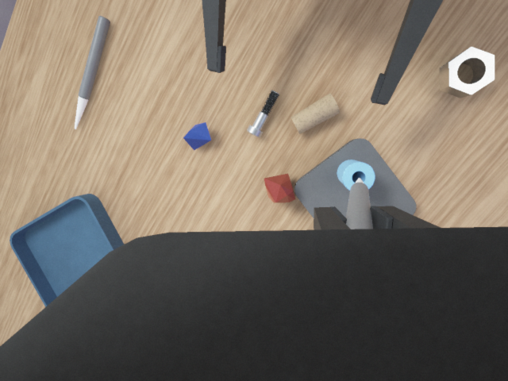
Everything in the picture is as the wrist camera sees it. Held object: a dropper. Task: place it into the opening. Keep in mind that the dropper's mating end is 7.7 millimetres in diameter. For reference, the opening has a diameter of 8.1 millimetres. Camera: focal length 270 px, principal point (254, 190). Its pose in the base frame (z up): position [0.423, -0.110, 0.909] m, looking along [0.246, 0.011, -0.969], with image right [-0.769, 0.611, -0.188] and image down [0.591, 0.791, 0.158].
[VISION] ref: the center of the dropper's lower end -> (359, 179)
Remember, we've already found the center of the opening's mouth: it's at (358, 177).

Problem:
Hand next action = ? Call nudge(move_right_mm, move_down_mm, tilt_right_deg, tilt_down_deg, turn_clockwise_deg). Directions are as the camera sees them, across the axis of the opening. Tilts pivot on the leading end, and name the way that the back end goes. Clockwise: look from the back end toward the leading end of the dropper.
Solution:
nudge(-0.1, -0.8, 10, -5, 0)
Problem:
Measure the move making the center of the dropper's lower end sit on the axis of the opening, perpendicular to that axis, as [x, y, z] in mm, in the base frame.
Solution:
[-0.4, -0.6, 0.0]
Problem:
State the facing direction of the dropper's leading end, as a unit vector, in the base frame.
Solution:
[-0.19, 0.05, -0.98]
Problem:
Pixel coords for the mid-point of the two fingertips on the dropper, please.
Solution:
(351, 215)
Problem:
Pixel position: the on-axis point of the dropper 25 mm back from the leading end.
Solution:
(359, 188)
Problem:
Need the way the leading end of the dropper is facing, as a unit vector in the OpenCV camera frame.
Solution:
[0.36, -0.23, 0.91]
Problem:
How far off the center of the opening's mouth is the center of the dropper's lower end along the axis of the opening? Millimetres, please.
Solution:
Hard to tell when looking along the axis: about 0 to 9 mm. A look from the side would settle it.
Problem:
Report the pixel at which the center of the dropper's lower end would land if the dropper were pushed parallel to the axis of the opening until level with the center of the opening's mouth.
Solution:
(358, 178)
